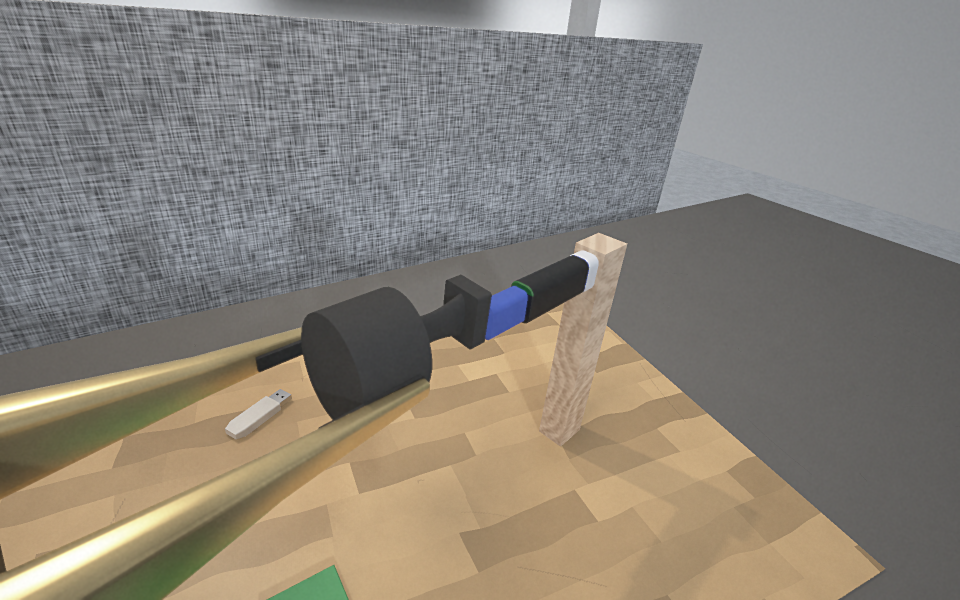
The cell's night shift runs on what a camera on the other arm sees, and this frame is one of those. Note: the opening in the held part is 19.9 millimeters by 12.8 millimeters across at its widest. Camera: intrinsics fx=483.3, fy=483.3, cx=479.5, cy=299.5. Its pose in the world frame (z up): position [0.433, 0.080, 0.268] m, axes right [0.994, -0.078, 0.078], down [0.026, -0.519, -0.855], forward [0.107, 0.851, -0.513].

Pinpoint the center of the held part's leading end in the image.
(472, 308)
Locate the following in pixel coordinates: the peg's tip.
(480, 322)
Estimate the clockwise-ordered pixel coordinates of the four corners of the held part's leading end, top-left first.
(460, 273), (492, 293), (484, 343), (454, 322)
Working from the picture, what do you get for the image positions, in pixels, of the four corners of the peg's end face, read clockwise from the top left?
(476, 306), (487, 312), (485, 339), (473, 331)
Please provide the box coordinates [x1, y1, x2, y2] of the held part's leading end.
[454, 273, 492, 343]
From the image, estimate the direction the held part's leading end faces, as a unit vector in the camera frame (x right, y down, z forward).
[0.70, -0.31, 0.65]
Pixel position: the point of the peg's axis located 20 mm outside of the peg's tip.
(449, 338)
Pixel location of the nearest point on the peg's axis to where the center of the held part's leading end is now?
(478, 323)
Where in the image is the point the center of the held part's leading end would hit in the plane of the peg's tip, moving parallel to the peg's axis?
(474, 307)
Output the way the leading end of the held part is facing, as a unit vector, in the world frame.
[0.75, 0.66, -0.01]
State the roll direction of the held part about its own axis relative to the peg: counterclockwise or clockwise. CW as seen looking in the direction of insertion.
clockwise
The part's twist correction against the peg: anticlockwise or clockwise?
The twist correction is anticlockwise.
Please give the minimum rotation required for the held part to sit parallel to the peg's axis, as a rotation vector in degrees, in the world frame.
[0, -1, 0]
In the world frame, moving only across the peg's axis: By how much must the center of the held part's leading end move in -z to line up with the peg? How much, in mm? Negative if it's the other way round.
6.1
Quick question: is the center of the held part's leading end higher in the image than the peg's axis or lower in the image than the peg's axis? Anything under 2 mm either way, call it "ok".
higher
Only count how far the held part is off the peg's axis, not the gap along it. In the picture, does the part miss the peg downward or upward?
It misses upward in the picture.
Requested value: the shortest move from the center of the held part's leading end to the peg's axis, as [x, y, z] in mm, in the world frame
[3.0, -3.4, -6.1]
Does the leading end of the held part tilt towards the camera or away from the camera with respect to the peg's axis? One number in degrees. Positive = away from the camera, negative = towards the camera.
0.5
